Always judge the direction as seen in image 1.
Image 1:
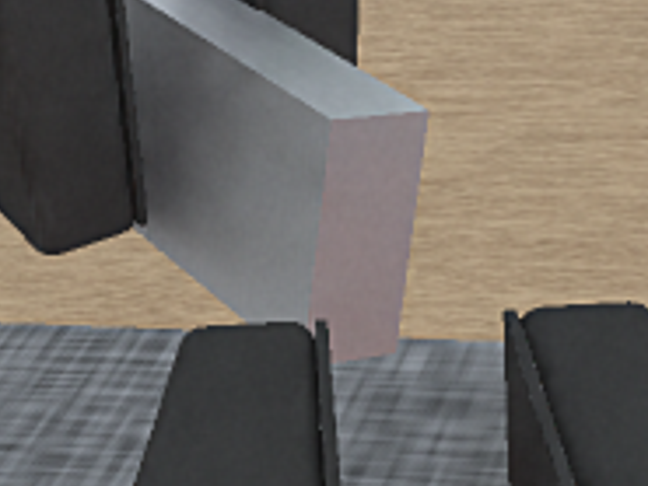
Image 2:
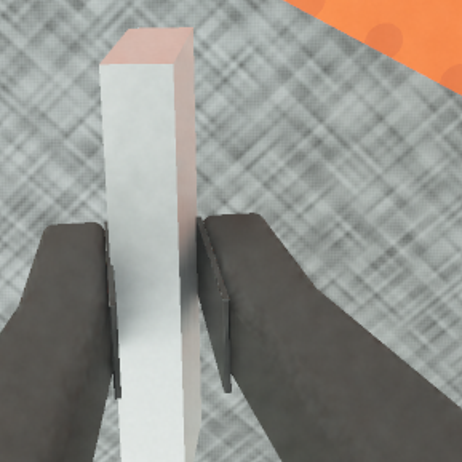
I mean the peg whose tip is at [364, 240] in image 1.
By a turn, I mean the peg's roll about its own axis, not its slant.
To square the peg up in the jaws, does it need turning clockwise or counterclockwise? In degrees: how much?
Counterclockwise, 12°
